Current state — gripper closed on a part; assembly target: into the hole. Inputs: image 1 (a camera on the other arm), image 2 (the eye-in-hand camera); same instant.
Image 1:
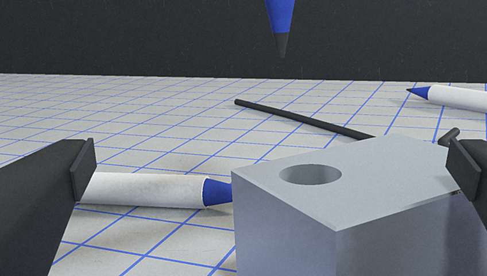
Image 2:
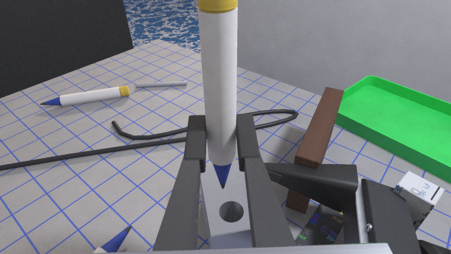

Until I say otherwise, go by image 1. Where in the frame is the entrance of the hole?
(310, 173)

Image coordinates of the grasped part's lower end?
(281, 57)

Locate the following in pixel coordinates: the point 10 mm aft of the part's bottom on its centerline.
(280, 18)

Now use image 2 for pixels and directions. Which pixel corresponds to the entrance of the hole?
(231, 211)

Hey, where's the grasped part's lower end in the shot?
(222, 187)

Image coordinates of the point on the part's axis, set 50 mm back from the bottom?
(220, 120)

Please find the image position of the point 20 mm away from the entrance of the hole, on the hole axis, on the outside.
(231, 192)

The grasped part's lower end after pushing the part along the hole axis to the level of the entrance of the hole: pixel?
(223, 218)

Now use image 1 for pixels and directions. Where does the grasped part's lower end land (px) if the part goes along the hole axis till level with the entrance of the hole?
(284, 171)

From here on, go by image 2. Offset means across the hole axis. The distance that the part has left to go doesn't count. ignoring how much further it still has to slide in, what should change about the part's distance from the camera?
make it farther

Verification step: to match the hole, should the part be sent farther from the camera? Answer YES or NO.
YES

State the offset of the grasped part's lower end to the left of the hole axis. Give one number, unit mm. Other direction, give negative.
5.1

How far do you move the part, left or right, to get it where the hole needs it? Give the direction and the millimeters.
5.1 mm right

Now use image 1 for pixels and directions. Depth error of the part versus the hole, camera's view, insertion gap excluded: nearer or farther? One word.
farther

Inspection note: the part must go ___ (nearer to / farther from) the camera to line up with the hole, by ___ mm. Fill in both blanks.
Nearer to, 2.7 mm
